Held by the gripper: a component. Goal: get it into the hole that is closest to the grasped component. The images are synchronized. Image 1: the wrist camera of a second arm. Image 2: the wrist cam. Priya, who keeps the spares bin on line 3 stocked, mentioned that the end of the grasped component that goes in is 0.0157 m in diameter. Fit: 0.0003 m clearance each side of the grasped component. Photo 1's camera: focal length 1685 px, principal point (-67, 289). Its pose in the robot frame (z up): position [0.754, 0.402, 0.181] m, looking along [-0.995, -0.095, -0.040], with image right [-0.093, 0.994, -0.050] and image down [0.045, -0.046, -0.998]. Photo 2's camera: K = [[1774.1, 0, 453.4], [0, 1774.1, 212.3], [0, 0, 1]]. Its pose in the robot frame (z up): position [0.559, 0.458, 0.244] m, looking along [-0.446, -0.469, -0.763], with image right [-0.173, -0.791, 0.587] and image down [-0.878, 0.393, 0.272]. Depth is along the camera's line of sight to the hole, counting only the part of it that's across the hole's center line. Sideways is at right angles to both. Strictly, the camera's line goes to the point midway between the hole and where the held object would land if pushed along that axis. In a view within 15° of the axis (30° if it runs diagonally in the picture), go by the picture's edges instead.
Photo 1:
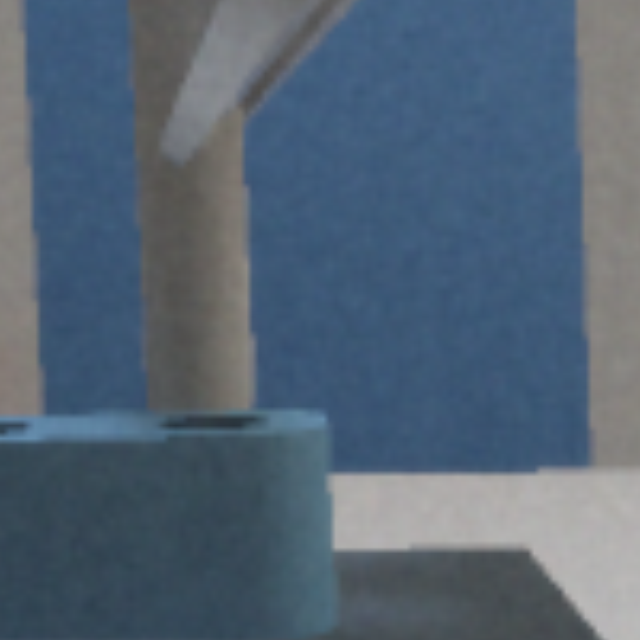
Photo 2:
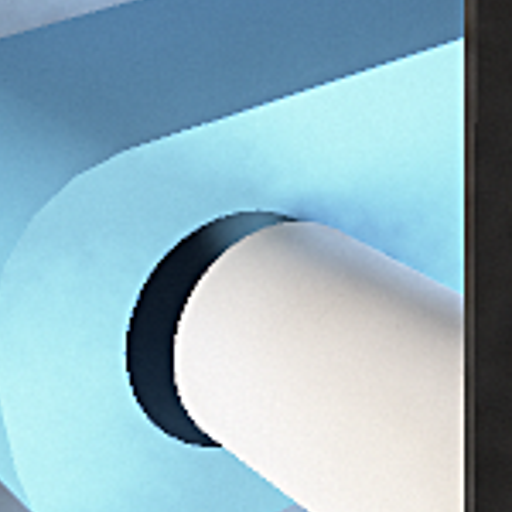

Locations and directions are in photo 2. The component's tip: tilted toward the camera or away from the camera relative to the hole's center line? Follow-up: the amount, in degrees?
0.0 deg
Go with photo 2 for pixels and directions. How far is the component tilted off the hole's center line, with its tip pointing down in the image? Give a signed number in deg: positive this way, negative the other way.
0.0
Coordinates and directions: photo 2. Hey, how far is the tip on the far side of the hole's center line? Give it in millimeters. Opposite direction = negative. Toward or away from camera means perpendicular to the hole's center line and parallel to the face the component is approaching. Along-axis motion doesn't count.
1.5
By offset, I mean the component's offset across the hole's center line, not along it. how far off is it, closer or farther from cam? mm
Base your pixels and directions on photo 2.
farther, 1.5 mm
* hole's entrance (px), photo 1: (213, 422)
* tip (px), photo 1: (200, 406)
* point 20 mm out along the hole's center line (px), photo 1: (207, 287)
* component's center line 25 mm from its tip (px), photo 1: (193, 238)
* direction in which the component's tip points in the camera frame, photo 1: [0.05, 1.00, 0.04]
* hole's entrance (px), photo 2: (239, 330)
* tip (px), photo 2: (282, 337)
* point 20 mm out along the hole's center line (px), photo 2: (413, 444)
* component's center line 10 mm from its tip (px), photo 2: (367, 390)
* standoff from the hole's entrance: 2.4 mm
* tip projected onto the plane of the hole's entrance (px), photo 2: (263, 325)
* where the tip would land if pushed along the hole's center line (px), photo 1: (201, 422)
